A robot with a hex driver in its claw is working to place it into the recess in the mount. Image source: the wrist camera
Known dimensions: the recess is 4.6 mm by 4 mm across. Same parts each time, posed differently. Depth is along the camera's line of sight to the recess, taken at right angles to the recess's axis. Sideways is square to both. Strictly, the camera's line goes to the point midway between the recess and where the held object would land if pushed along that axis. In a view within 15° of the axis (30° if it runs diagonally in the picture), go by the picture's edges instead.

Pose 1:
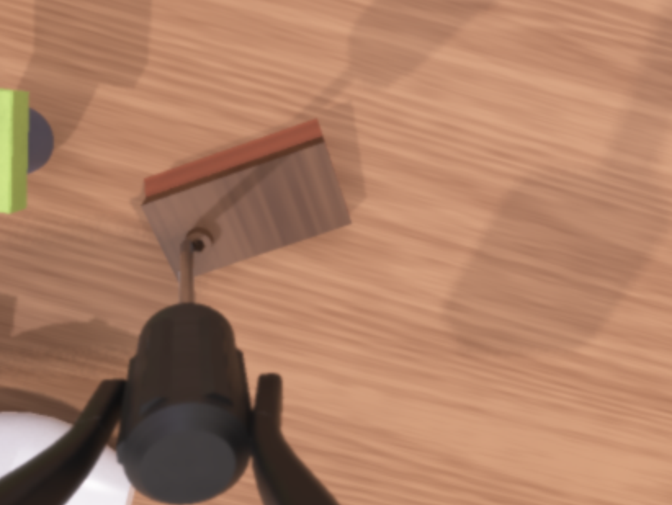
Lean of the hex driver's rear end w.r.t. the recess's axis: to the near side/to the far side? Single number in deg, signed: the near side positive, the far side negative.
4.4
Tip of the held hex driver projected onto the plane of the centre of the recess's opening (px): [187, 242]
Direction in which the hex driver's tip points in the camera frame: [-0.21, -0.36, 0.91]

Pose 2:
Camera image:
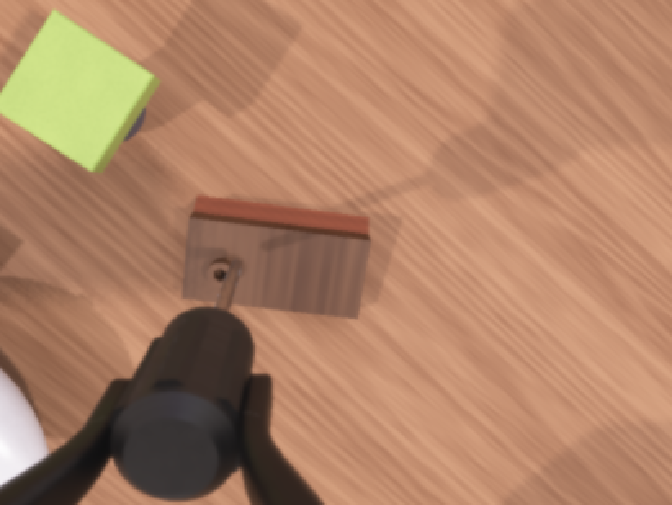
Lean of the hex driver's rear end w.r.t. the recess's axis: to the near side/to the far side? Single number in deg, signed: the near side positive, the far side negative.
-0.2
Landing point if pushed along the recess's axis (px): [238, 259]
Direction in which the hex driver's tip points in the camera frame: [-0.03, -0.27, 0.96]
